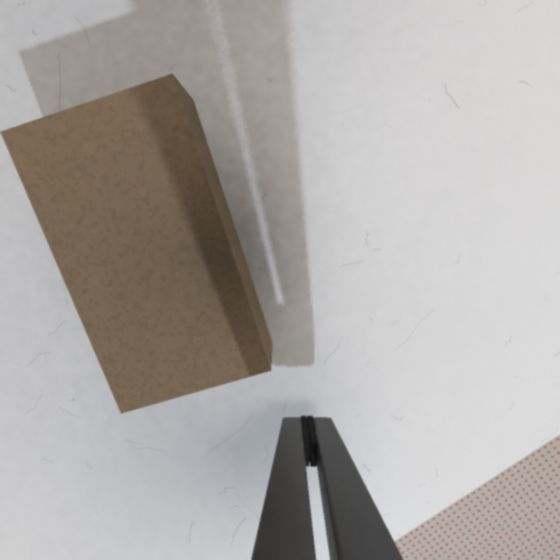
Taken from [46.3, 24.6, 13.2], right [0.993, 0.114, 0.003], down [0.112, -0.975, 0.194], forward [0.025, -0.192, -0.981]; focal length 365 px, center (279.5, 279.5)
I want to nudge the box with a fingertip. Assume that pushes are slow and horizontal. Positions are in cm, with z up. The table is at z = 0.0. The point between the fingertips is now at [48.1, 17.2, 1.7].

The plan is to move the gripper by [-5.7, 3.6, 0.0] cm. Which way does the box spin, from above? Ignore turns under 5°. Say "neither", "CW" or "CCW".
CW
